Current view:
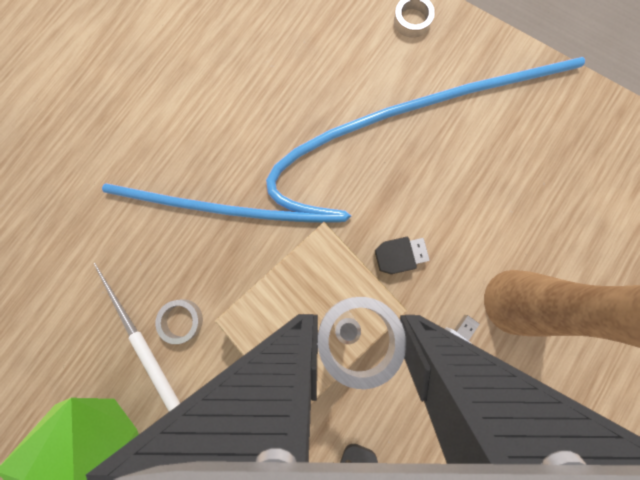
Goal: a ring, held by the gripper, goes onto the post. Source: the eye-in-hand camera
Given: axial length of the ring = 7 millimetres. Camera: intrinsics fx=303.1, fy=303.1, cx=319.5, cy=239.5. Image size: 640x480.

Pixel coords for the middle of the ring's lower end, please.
[358, 338]
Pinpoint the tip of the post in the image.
[348, 331]
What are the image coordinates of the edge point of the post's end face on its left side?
[339, 331]
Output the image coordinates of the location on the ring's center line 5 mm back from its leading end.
[360, 340]
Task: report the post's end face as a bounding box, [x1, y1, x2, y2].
[339, 322, 357, 340]
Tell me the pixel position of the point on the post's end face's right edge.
[357, 331]
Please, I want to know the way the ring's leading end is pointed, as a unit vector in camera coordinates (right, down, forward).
[0.00, 0.20, 0.98]
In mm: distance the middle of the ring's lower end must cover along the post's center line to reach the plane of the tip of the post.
Hard to tell from nearly end-on: about 0 to 9 mm. A side view would help.
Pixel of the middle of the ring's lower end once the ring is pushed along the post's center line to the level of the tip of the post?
[356, 334]
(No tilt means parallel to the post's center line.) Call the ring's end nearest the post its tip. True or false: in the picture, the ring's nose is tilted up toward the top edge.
False
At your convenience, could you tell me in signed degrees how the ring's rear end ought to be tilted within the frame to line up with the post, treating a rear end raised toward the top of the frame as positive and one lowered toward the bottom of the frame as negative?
-4°
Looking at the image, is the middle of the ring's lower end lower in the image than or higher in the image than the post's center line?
Lower
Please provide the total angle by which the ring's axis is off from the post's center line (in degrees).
4
